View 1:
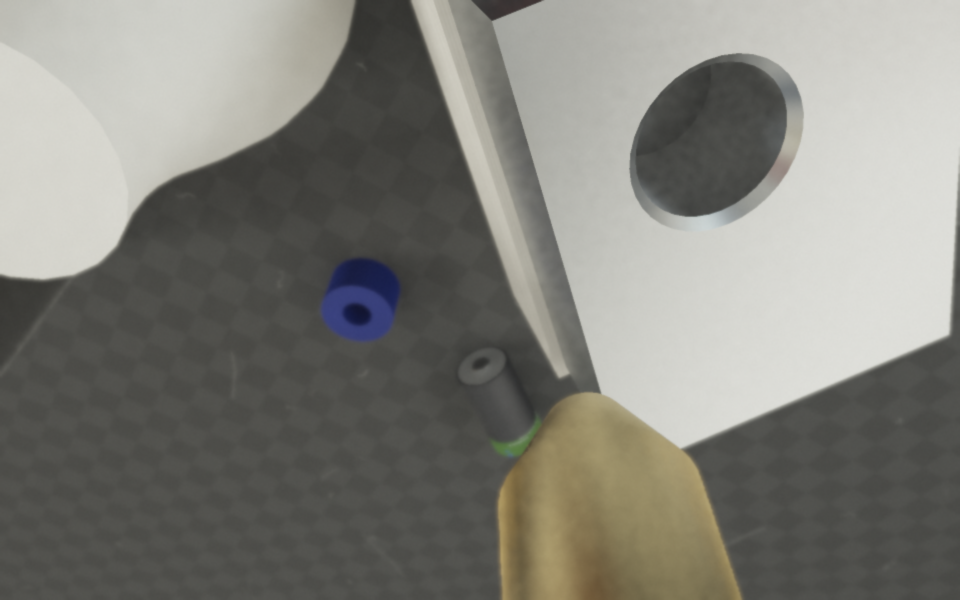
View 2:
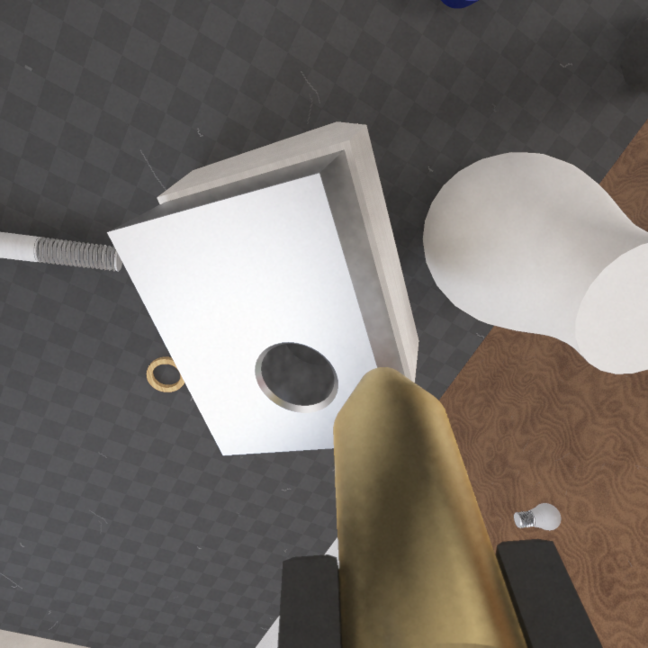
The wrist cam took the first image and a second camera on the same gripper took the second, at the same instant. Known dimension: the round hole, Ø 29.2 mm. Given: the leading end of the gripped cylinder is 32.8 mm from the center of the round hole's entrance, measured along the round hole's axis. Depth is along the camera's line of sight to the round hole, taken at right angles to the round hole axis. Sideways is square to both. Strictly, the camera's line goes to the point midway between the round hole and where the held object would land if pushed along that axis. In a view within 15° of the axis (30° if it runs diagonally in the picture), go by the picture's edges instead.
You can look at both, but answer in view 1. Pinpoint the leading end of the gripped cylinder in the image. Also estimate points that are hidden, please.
[585, 424]
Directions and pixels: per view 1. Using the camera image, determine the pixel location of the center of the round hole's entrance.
[717, 147]
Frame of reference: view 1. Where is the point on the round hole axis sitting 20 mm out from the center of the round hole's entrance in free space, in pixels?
[779, 197]
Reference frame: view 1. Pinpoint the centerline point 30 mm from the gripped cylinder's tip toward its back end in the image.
[615, 584]
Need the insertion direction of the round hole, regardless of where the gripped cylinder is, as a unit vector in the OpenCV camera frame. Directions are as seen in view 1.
[-0.25, -0.53, 0.81]
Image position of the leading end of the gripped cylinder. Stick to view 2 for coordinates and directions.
[381, 385]
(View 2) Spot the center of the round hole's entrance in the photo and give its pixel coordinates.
[295, 379]
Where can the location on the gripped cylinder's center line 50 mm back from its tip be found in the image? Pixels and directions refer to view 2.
[415, 560]
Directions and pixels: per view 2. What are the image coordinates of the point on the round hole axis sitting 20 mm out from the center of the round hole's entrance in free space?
[279, 413]
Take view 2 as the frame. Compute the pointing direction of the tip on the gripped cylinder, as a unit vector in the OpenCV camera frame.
[-0.01, -0.53, 0.85]
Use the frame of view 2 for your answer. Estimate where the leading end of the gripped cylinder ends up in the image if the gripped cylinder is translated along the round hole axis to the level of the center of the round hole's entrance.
[393, 325]
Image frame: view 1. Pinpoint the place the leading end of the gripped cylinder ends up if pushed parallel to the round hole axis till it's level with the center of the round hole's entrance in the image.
[522, 308]
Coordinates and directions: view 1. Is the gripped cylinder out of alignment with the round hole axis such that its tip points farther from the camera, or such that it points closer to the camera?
farther
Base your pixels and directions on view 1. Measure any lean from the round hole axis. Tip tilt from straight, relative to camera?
10° away from the camera.
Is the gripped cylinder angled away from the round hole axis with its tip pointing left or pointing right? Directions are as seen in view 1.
right
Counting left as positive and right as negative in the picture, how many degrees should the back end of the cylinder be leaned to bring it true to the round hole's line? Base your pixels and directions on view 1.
-10°
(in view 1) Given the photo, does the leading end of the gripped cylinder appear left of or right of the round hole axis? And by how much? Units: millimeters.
left, 44.8 mm
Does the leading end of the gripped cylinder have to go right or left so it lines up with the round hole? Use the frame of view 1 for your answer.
right
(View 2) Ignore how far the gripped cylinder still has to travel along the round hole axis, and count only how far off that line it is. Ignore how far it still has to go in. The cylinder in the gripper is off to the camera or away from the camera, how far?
To the camera, 36.1 mm.
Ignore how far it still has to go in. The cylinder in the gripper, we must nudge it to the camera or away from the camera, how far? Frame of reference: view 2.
Away from the camera, 36.1 mm.
